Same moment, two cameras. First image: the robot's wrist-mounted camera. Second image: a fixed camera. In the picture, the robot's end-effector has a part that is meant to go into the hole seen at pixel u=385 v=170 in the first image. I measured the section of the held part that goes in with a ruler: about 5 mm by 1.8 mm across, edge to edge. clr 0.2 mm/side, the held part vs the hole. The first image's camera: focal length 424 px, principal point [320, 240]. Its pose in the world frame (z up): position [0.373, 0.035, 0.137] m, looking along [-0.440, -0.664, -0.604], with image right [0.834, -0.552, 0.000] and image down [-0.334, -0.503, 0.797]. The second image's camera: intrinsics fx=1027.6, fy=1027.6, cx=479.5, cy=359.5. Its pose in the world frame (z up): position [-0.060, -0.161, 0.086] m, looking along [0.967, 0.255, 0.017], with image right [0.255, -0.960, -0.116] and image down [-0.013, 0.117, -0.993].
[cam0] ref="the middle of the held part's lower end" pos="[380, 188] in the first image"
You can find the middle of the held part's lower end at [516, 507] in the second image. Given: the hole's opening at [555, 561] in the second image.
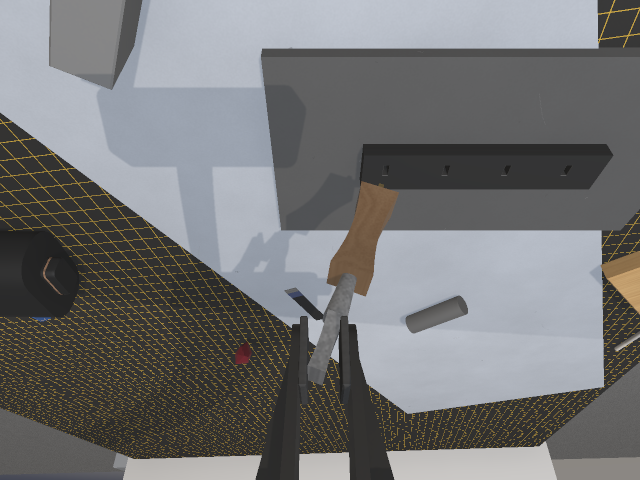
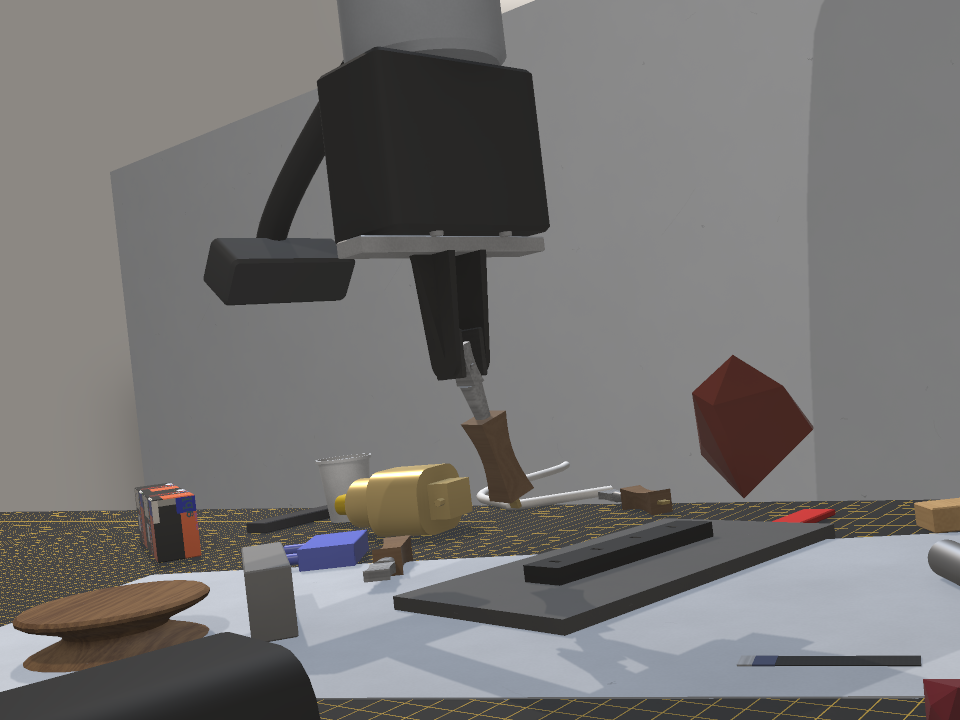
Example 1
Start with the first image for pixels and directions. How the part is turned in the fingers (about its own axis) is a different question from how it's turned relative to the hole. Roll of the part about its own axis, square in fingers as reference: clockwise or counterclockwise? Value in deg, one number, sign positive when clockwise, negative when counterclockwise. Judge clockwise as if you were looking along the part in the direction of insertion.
5
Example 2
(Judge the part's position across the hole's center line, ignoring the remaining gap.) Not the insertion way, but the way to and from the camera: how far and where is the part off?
13 mm too close to the camera
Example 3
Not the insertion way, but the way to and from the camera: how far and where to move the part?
13 mm farther from the camera
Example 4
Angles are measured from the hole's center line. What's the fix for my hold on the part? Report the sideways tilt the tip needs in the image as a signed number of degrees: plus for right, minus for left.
-19°
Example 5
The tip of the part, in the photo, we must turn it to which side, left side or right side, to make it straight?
left
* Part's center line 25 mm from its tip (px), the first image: [361, 243]
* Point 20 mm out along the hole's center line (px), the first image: [390, 208]
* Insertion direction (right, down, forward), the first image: [0.00, -0.80, 0.60]
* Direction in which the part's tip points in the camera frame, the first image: [0.32, -0.77, 0.56]
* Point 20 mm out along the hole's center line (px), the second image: [548, 509]
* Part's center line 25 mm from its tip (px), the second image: [495, 449]
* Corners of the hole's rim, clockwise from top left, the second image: [548, 561], [552, 560], [561, 561], [558, 562]
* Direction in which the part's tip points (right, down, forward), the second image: [0.34, 0.92, 0.21]
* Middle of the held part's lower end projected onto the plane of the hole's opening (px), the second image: [522, 562]
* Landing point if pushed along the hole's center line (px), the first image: [375, 147]
